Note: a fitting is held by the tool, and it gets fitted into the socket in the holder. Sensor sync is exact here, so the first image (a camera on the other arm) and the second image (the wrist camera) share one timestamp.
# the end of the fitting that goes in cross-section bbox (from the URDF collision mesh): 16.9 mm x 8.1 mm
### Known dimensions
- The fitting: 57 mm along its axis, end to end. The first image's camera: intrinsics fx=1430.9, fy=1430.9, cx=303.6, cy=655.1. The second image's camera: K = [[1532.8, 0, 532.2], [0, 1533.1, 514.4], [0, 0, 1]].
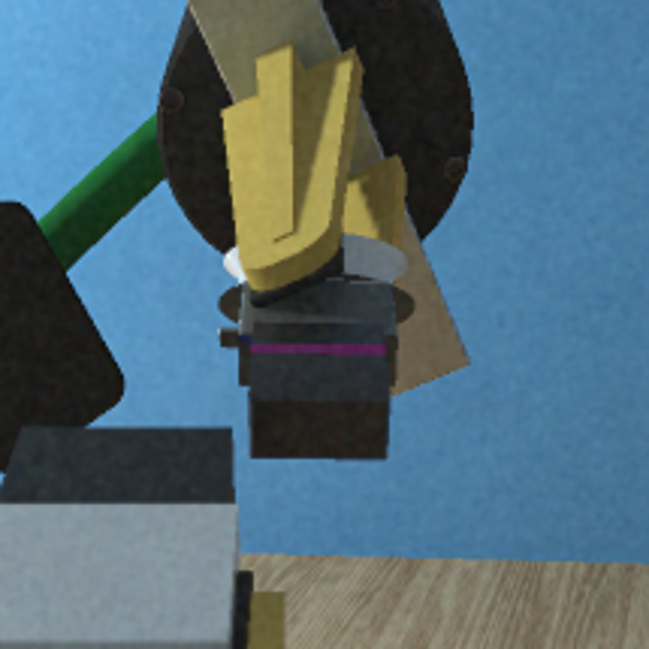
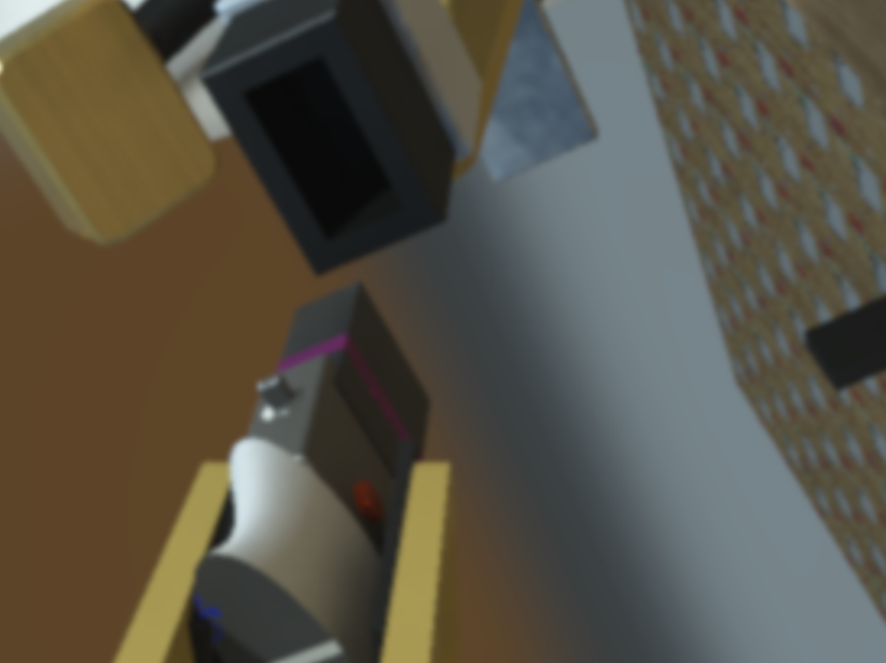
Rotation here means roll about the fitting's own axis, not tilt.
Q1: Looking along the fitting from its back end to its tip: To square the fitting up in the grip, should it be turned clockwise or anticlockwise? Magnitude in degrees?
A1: Clockwise, 25.1°
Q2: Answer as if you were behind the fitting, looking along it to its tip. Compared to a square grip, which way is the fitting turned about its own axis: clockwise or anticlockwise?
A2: Anticlockwise
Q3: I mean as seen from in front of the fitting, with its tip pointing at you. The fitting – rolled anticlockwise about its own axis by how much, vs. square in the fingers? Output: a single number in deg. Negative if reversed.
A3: -25.1
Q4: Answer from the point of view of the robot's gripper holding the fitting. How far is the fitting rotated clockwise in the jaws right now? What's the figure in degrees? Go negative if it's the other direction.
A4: -25.1
